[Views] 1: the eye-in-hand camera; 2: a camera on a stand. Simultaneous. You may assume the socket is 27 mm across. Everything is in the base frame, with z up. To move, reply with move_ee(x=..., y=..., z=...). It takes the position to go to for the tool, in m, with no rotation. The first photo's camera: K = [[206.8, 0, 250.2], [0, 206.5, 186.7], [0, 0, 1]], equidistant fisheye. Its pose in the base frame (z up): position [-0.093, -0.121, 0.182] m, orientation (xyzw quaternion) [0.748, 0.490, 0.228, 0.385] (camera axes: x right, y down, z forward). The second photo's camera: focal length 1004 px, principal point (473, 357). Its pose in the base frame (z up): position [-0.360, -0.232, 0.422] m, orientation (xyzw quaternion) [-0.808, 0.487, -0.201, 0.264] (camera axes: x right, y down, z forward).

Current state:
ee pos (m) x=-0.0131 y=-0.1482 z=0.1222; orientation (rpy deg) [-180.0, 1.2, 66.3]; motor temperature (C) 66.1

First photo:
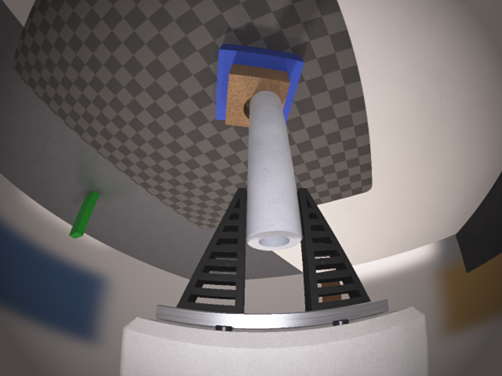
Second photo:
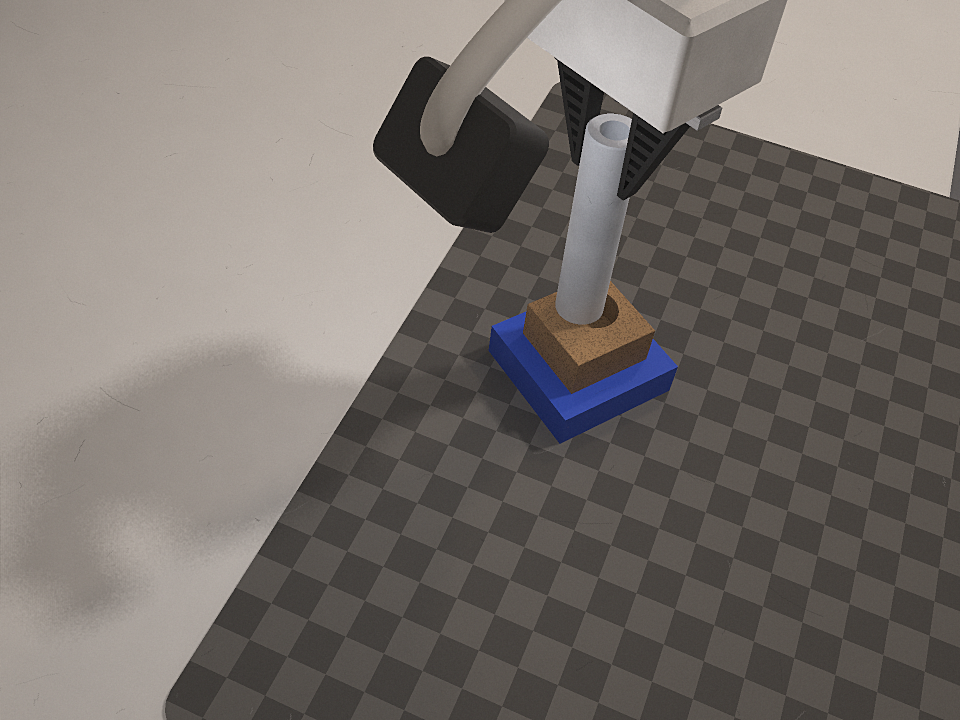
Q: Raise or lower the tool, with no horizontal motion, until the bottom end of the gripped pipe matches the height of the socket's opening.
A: move_ee(x=-0.0131, y=-0.1482, z=0.1209)
